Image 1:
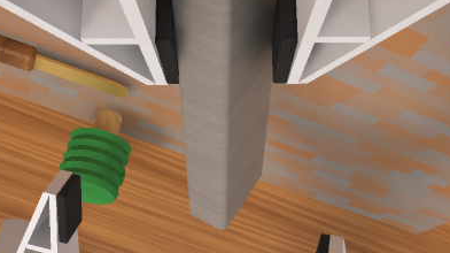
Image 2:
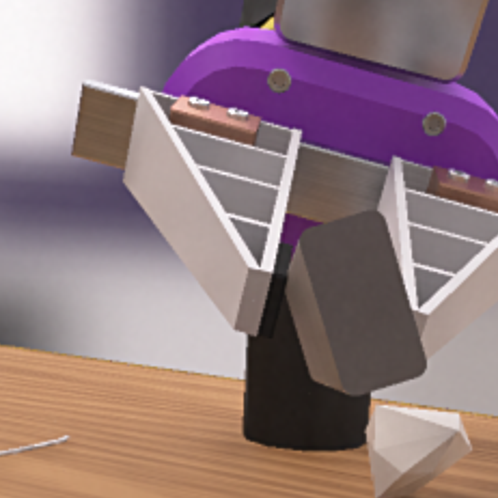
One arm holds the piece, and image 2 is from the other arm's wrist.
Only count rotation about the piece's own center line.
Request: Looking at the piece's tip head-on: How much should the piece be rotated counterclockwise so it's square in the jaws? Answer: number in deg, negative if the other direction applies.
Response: -31
